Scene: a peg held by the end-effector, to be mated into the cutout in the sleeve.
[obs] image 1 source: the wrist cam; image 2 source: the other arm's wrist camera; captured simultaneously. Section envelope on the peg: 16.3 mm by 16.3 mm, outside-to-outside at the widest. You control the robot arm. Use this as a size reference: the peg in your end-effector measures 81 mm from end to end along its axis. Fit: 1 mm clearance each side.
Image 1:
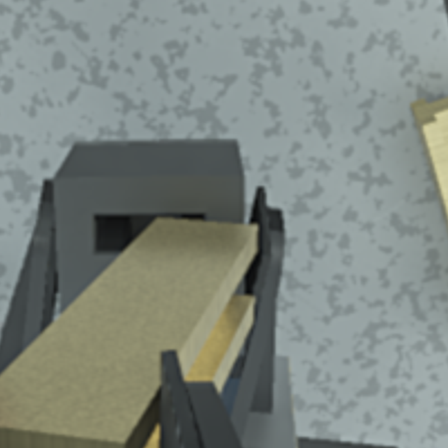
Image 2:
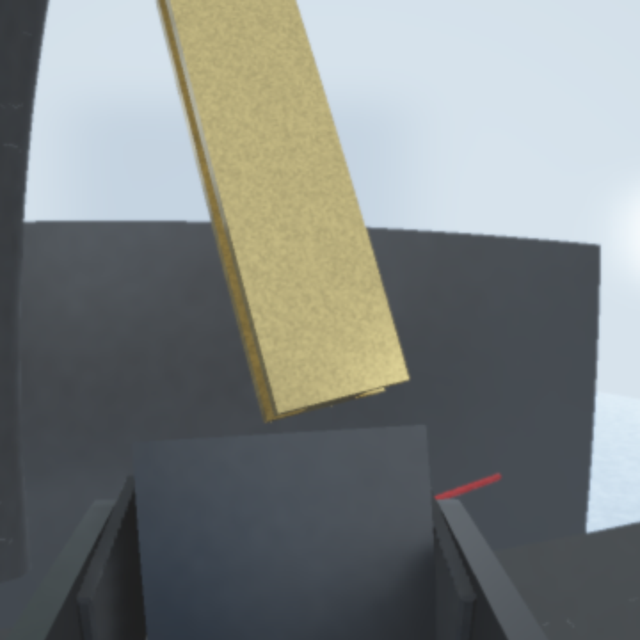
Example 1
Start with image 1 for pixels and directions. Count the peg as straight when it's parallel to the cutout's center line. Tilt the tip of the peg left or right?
Left
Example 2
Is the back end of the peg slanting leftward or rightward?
It slants leftward.
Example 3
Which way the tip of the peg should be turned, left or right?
It should be turned to the left.
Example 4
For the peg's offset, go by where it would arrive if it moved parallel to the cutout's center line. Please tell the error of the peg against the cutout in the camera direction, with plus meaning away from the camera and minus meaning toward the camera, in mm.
-1.6 mm
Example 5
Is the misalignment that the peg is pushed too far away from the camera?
No
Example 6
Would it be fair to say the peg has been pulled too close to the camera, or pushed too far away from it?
pulled
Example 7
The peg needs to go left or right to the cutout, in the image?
Left
